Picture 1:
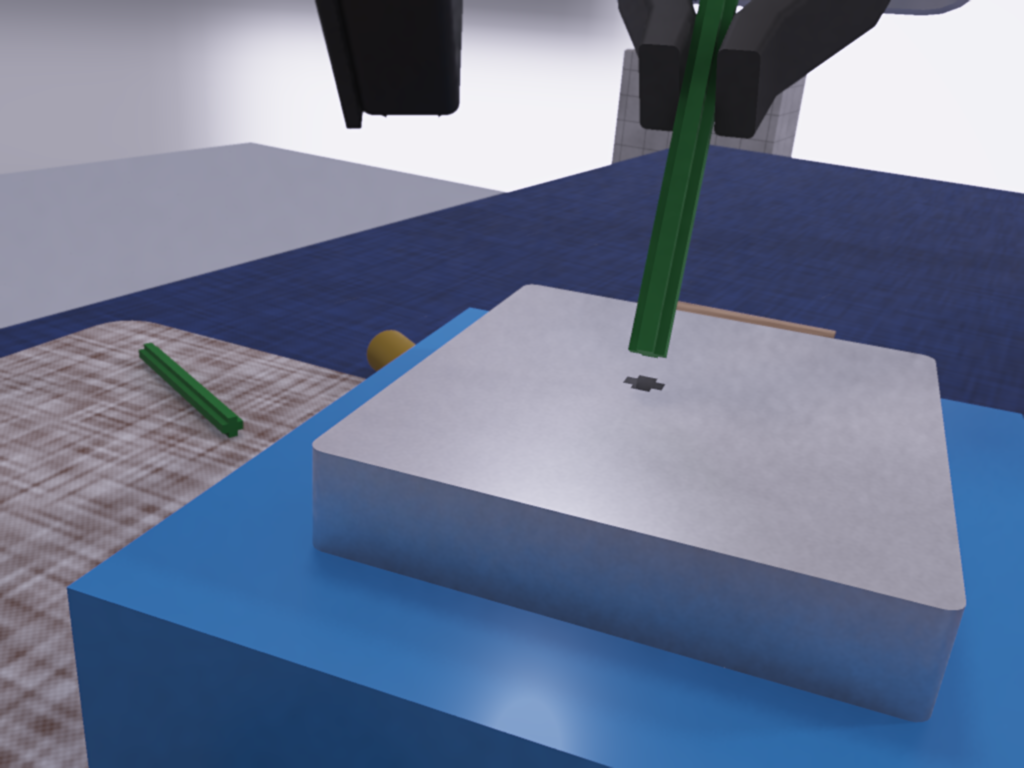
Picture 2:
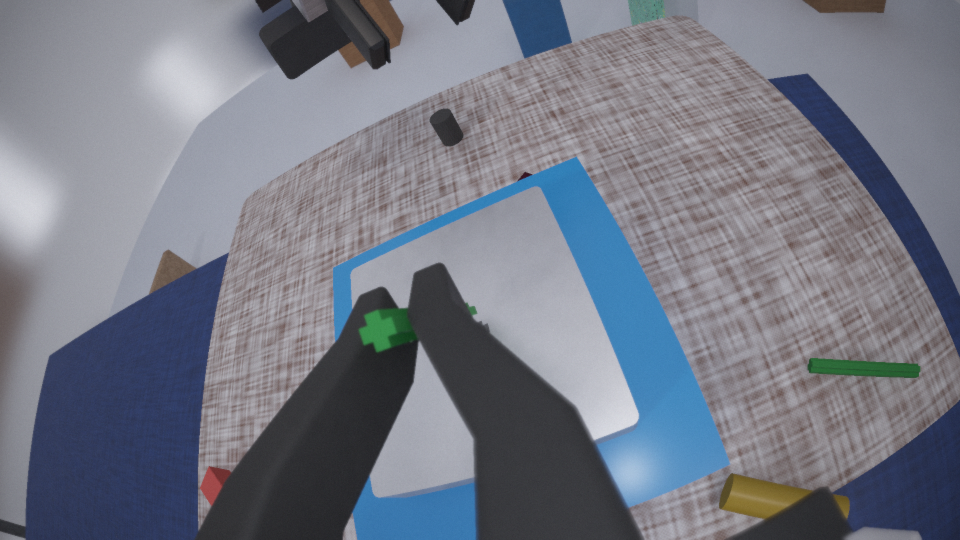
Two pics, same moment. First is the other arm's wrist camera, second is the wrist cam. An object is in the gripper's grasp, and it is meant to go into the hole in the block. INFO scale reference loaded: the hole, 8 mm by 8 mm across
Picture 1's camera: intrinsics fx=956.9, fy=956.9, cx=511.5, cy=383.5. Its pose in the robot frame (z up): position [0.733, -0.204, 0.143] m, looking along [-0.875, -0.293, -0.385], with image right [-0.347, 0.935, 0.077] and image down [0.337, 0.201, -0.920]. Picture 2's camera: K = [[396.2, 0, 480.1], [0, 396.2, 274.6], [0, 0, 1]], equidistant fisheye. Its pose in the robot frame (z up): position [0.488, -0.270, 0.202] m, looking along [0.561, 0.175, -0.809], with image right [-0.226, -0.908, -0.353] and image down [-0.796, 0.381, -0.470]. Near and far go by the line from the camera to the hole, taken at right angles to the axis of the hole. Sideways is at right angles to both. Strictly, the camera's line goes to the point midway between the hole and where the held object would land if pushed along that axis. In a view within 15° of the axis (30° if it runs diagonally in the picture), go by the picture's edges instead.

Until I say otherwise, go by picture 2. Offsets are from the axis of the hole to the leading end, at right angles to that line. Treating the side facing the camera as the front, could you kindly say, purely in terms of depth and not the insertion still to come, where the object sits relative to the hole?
Behind it

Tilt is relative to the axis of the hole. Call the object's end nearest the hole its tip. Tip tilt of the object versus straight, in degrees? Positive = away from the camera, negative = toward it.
+26°
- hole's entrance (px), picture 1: [644, 383]
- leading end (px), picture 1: [647, 353]
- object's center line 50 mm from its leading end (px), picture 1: [697, 108]
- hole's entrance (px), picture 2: [479, 331]
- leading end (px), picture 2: [467, 313]
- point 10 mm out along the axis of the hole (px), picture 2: [469, 321]
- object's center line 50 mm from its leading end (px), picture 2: [423, 322]
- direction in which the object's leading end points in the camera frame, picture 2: [0.18, 0.05, 0.98]
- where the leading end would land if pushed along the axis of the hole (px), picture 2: [475, 321]
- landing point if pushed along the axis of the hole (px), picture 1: [641, 391]
